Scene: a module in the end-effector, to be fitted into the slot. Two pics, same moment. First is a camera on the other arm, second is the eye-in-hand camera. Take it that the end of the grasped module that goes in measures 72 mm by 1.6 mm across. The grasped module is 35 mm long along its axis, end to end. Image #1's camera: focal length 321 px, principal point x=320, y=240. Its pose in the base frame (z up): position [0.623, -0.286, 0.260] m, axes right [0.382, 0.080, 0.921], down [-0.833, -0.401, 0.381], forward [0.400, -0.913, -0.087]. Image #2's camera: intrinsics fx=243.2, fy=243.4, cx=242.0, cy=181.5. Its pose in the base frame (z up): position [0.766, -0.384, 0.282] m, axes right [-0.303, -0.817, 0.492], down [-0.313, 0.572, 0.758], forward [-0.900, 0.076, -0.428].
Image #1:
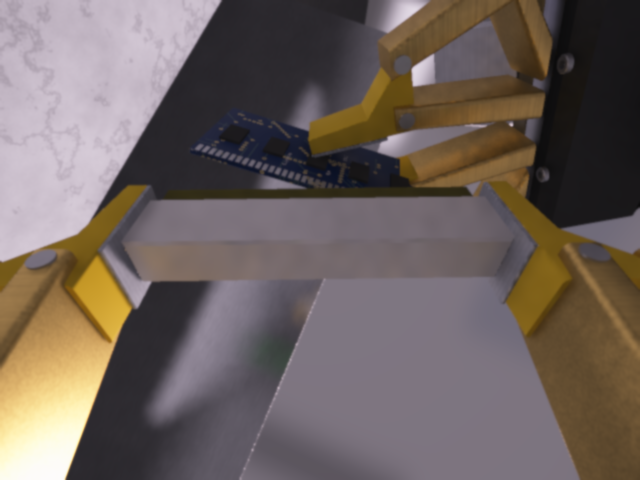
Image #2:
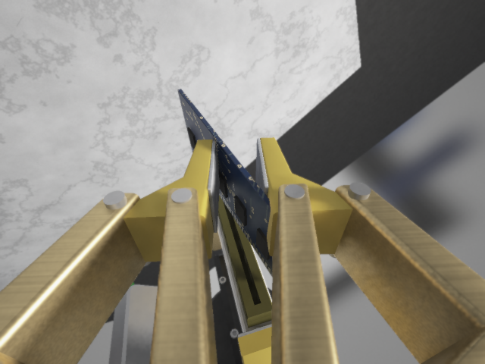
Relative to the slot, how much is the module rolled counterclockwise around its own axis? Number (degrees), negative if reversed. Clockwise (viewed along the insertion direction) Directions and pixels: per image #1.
14.2
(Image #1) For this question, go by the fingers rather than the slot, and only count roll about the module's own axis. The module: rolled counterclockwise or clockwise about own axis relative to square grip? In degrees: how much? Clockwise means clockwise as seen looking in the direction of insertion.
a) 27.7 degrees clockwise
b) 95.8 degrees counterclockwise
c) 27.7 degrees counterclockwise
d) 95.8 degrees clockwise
c
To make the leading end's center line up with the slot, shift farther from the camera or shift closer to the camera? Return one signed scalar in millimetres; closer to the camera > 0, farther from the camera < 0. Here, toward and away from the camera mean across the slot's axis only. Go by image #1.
-0.3
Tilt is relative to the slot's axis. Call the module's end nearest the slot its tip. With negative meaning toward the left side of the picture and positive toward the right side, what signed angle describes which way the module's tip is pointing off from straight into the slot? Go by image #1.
-10.0°
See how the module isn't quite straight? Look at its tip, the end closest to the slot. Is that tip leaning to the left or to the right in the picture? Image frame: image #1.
Left
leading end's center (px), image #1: x=308, y=186
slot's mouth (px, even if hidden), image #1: x=318, y=201
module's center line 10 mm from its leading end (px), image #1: x=314, y=170
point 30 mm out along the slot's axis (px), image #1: x=317, y=153
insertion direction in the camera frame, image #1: [0.01, 0.65, -0.76]
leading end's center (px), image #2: x=227, y=204
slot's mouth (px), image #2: x=231, y=220
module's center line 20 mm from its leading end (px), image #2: x=224, y=173
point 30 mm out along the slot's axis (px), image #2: x=224, y=165
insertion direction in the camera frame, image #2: [0.06, 0.76, 0.65]
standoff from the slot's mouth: 7.3 mm
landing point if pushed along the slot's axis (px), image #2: x=229, y=216
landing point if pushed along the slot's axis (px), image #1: x=308, y=200
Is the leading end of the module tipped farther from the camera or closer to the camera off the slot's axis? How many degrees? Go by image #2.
10.0 degrees farther
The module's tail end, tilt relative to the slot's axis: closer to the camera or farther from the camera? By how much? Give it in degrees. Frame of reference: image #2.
10.0 degrees closer
